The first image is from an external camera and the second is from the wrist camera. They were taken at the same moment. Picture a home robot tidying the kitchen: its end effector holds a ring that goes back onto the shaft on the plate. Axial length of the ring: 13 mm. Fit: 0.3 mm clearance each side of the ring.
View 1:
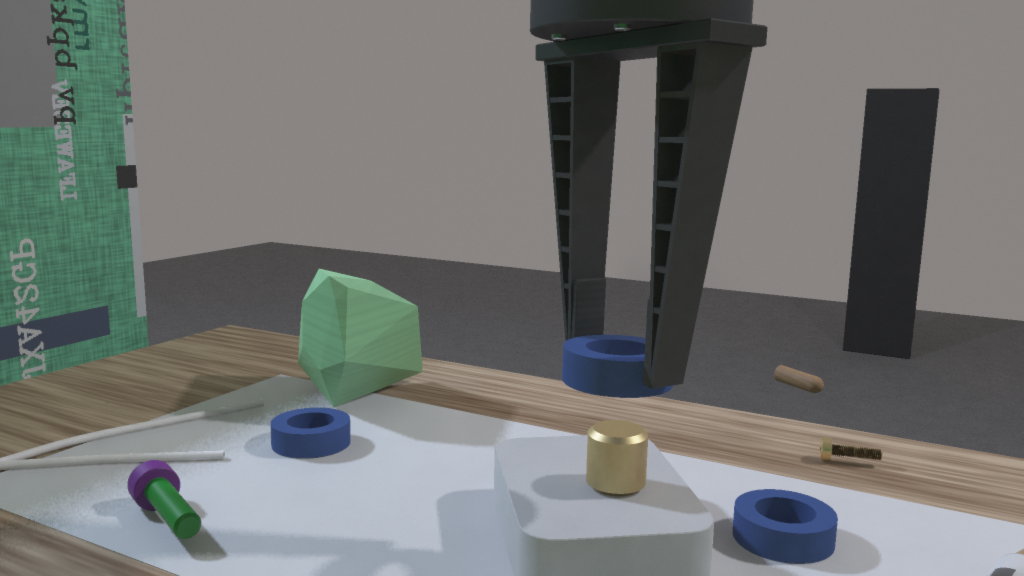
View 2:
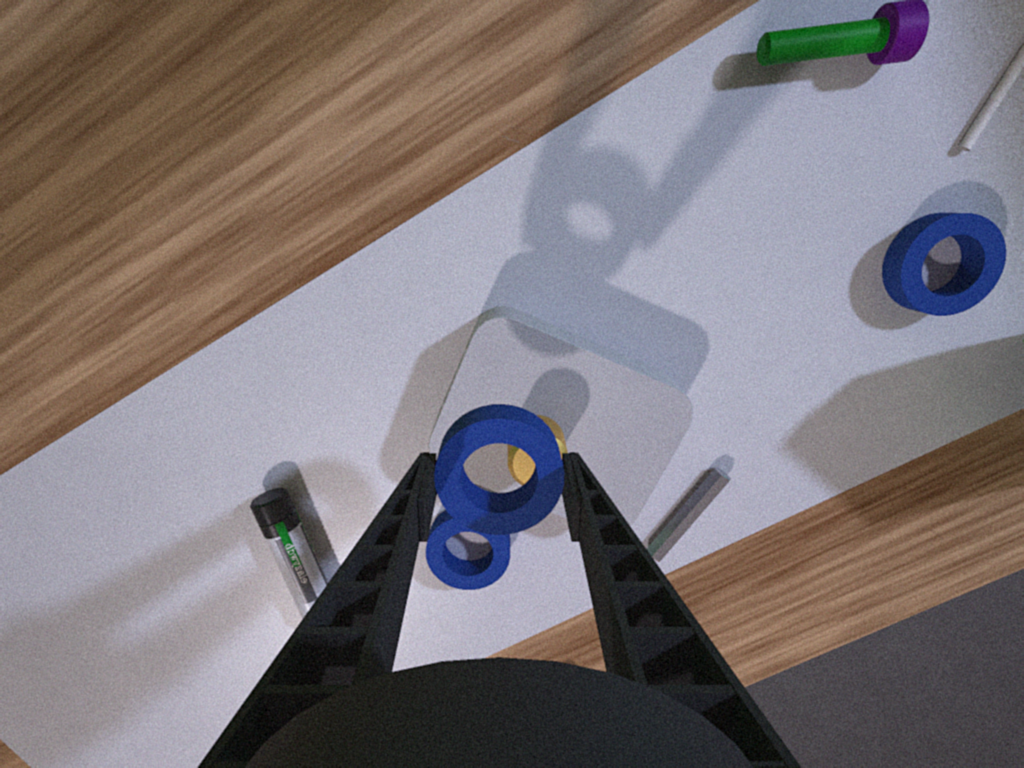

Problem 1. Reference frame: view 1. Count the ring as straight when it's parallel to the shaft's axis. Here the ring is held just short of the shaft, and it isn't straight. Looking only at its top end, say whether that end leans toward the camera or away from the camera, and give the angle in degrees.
Away from the camera, 2°
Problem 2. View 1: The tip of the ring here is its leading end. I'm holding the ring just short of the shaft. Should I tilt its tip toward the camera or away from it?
Away from the camera.
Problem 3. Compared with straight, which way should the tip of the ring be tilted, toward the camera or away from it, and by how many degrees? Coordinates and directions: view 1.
Away from the camera, 2°
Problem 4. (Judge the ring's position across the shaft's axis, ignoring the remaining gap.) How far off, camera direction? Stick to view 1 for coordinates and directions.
18.8 mm too close to the camera.
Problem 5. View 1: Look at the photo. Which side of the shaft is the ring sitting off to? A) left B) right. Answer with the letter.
A
